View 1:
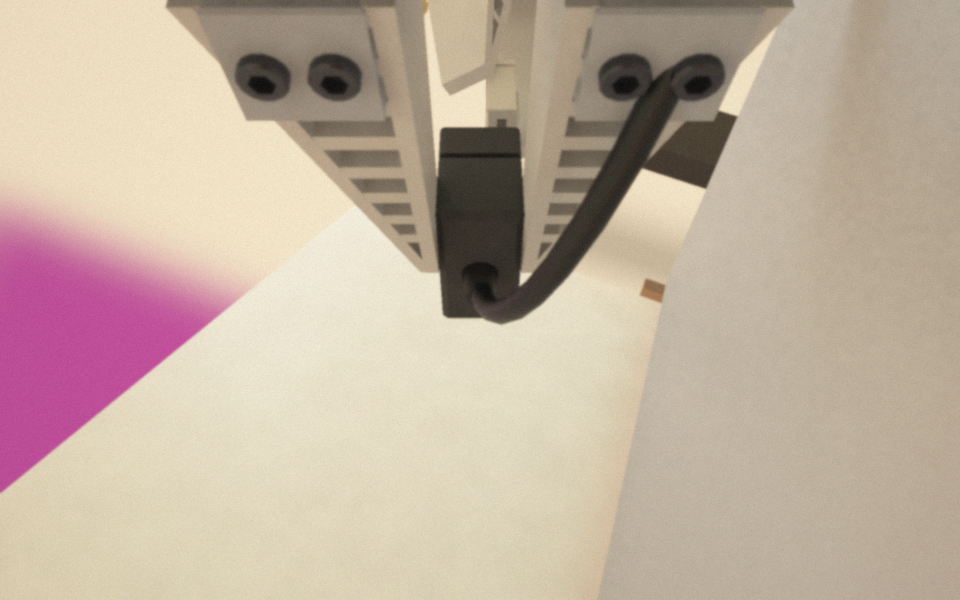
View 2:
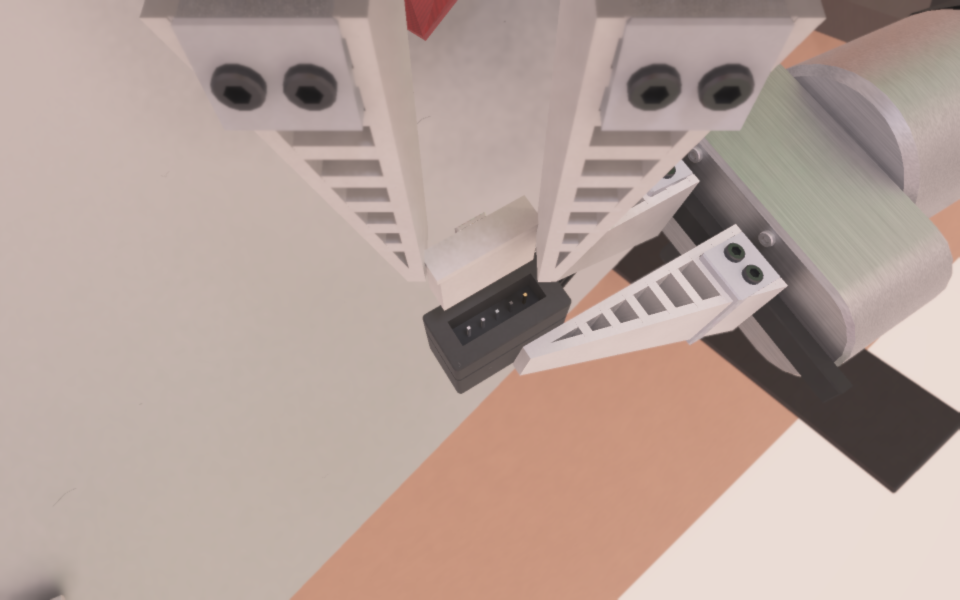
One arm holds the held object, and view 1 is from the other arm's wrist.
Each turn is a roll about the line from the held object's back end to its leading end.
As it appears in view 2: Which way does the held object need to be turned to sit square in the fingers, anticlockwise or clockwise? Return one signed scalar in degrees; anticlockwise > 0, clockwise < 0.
-32
